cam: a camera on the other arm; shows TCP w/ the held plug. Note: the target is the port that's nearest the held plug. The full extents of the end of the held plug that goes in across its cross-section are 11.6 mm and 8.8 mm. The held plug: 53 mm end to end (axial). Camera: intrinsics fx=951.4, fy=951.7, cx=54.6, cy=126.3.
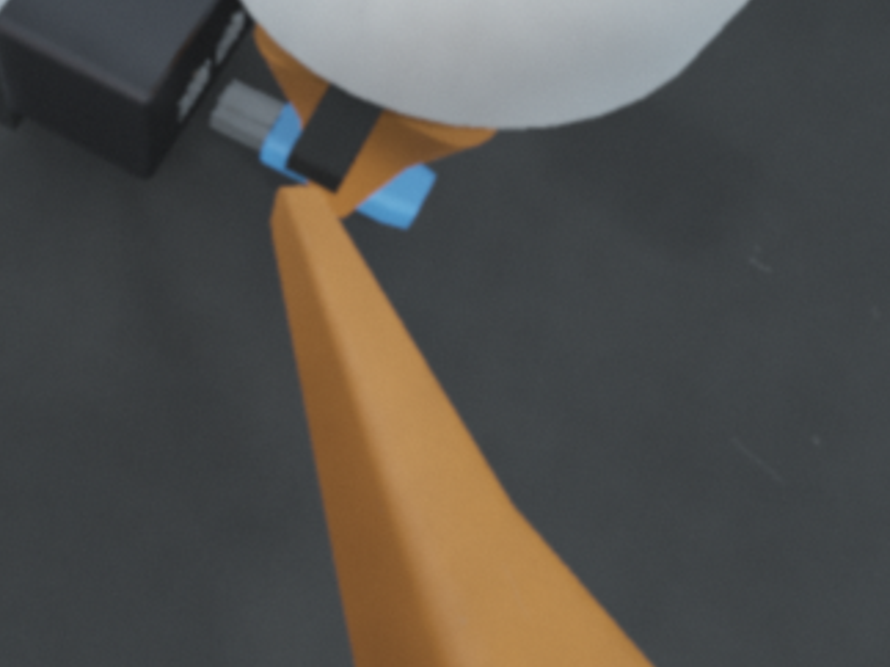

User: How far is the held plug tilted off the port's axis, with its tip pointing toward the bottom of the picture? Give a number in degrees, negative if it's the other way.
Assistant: 0

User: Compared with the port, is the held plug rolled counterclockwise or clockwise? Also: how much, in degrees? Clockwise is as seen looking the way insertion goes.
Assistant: Hard to tell from this view: probably between 25° clockwise and 4° counterclockwise. A closer look or another angle would help.

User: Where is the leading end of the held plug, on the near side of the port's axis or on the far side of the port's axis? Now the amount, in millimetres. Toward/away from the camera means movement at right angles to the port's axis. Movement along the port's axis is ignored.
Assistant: Hard to tell from this view: probably between 8.0 mm to the near side and 6.0 mm to the far side. A closer look or another angle would help.
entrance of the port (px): (194, 91)
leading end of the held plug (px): (221, 103)
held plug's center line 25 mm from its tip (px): (311, 147)
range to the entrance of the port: 25.0 cm
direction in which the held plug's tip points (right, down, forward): [-0.83, -0.45, 0.32]
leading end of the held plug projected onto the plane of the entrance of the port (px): (194, 89)
